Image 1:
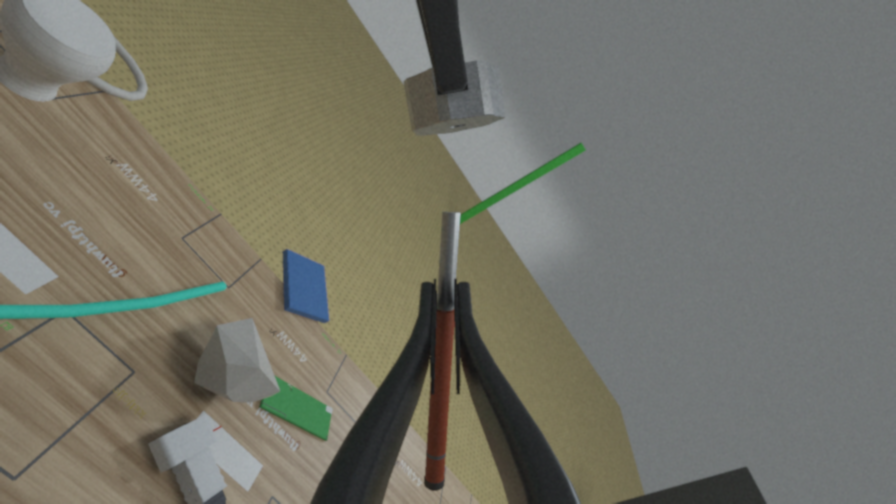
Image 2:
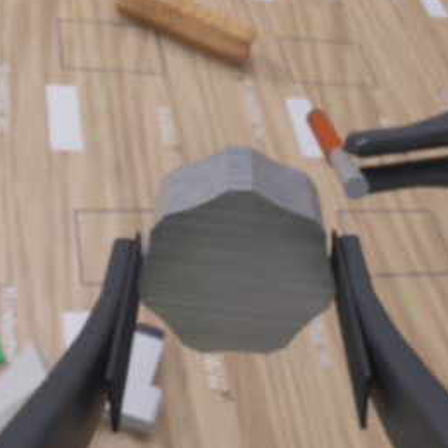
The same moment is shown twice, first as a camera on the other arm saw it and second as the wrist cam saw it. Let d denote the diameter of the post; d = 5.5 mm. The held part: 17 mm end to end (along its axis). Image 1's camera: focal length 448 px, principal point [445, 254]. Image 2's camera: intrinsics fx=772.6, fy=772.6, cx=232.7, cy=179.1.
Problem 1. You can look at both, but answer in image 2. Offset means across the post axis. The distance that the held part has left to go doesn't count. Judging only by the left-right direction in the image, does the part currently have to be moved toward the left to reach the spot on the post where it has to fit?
No
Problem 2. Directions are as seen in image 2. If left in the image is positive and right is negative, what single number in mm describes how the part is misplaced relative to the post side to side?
+26.0 mm
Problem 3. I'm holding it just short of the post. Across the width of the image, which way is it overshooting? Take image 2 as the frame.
To the left.
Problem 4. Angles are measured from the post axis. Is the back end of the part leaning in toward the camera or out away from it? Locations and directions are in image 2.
away
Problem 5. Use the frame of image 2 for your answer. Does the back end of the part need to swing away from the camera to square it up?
No
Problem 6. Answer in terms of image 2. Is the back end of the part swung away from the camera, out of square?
Yes
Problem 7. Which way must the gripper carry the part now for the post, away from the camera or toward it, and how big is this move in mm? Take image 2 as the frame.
Away from the camera, 8.3 mm.
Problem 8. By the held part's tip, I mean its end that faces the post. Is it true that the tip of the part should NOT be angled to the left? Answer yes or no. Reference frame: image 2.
no
